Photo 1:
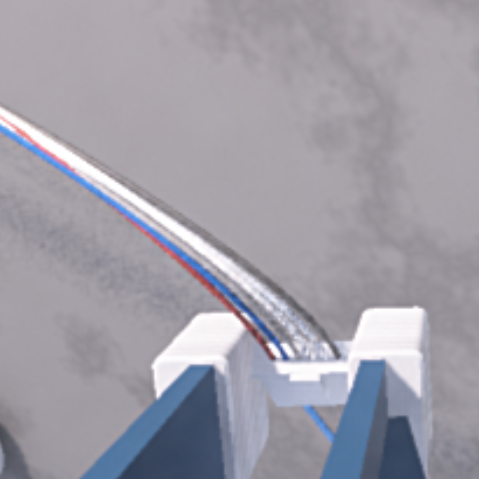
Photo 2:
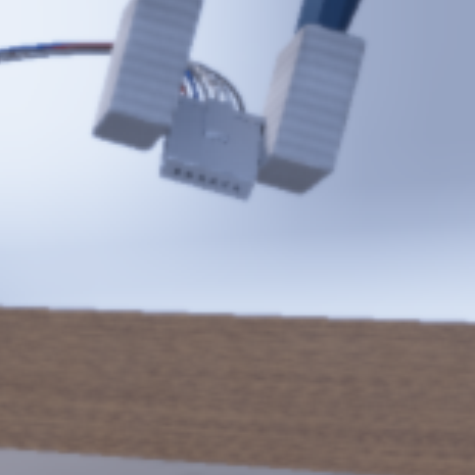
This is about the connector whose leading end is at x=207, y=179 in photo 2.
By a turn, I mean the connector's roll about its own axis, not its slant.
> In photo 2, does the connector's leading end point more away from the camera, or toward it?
Toward

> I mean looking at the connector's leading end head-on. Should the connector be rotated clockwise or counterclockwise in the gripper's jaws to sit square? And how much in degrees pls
0°
